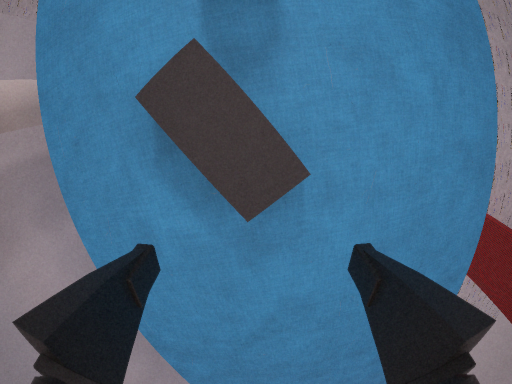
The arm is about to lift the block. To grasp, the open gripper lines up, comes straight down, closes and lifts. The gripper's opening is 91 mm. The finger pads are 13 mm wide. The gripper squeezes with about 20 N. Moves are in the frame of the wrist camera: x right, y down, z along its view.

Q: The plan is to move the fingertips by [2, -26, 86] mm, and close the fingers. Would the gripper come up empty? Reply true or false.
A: true

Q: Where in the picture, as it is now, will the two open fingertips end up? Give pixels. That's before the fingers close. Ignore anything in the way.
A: [202, 198] and [311, 198]
